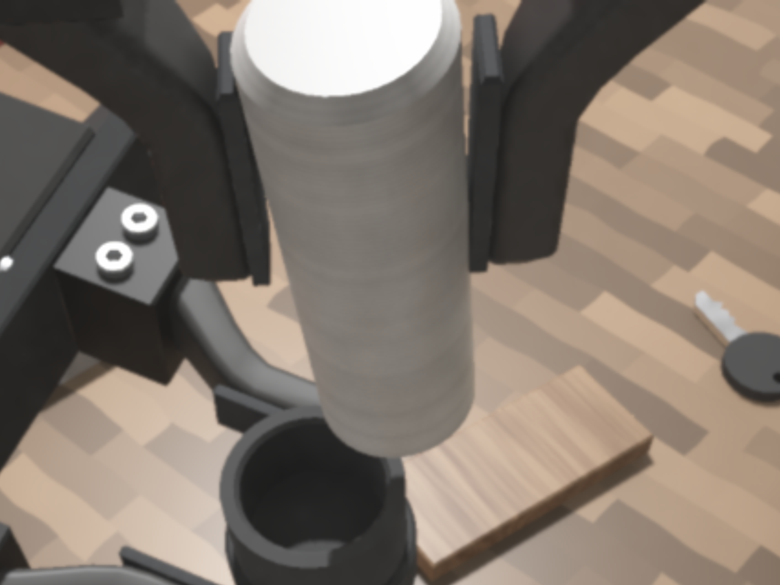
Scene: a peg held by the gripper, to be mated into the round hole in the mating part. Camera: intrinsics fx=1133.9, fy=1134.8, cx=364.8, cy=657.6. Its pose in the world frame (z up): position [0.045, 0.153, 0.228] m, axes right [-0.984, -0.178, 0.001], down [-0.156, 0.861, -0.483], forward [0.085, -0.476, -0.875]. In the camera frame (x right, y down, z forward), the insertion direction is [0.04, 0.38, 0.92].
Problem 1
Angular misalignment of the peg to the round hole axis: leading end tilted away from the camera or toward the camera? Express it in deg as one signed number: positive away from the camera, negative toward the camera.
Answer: 1

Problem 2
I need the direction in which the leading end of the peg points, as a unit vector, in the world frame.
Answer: [-0.09, -0.15, -0.98]

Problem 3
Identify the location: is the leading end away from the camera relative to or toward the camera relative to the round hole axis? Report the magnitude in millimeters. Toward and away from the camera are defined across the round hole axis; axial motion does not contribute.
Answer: 4.2 mm away

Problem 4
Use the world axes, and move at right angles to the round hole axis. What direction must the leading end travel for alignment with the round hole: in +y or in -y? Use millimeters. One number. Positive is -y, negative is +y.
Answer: -7.1

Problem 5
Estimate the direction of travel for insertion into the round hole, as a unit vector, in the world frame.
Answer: [-0.02, -0.11, -0.99]

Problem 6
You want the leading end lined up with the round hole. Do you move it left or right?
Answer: left

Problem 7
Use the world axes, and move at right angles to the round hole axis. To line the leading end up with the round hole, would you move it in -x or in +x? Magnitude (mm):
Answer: 10.6 mm +x

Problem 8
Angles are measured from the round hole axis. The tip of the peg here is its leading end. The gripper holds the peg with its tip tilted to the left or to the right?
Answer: The tip is tilted to the right.

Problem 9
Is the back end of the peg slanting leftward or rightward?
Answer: It slants leftward.

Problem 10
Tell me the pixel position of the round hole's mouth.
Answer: [312, 483]

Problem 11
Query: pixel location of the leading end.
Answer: [398, 397]

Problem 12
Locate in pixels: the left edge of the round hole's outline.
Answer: [238, 490]

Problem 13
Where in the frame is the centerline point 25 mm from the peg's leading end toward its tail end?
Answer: [377, 260]

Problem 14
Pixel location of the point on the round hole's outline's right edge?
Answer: [386, 477]

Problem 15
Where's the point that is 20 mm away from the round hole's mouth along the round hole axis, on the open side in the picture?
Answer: [298, 394]

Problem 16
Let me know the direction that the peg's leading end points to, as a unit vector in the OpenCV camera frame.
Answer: [0.11, 0.36, 0.93]

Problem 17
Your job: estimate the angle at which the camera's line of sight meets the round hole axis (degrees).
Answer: 32

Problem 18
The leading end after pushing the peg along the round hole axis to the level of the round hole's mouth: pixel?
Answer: [399, 449]

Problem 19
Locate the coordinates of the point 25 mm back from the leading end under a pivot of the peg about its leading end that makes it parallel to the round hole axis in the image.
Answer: [395, 255]

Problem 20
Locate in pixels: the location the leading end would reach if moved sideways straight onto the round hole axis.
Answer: [304, 434]
